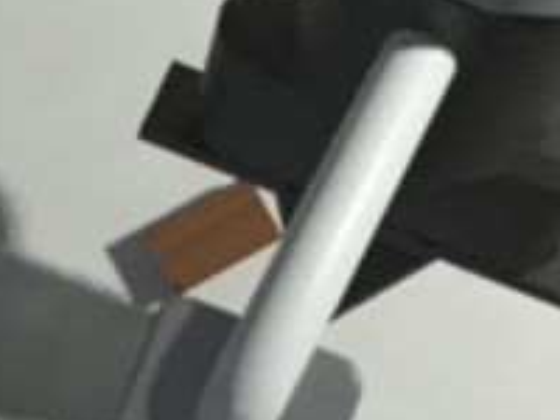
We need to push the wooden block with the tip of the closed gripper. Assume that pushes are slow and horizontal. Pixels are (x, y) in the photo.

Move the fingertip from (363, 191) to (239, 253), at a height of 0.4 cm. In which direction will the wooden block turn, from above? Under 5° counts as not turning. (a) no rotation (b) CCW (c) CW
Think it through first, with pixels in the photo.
In the photo, it goes mostly left.
The center of mass is at (213, 235).
The push's line passes below the center of mass.
Pushing left, below the center of mass, turns it clockwise.
Answer: c
